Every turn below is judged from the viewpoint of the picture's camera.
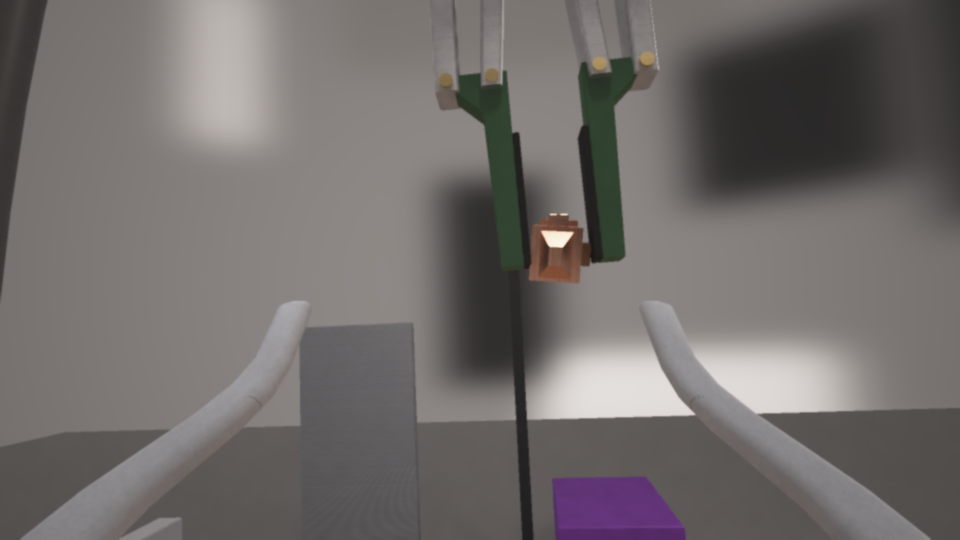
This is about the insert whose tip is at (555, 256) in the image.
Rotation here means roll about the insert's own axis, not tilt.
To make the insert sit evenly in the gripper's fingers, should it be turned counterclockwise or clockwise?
Counterclockwise
